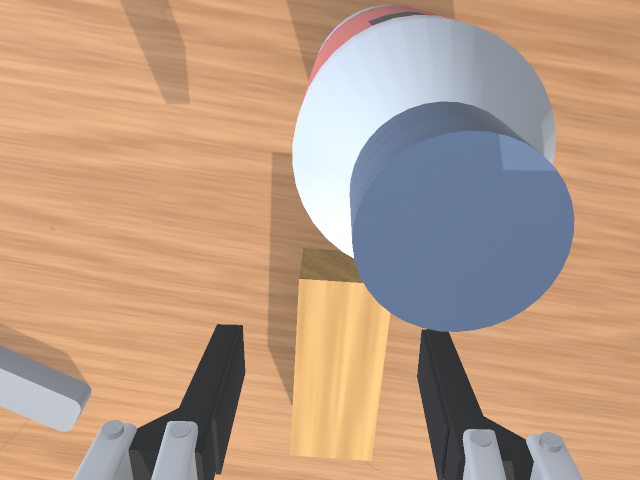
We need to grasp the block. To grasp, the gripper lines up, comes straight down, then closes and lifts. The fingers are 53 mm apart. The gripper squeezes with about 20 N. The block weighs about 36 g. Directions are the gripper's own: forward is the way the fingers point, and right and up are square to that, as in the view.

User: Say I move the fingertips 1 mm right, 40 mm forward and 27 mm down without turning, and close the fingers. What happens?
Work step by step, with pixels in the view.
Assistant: Open fingertips: (264, 347) and (401, 350)
Their height above the table: 8 mm
Way in: clear.
The fingers overlap it by 16 mm from their tips.
Width at the pads: 31 mm
Once gripped, the pads press on it head-on.
Weight: about 36 g
Center of mass: (338, 356), 1 mm horizontally from the middle of where it's gripped
The pads can hold that.
Answer: It's held firmly, and lifts cleanly.
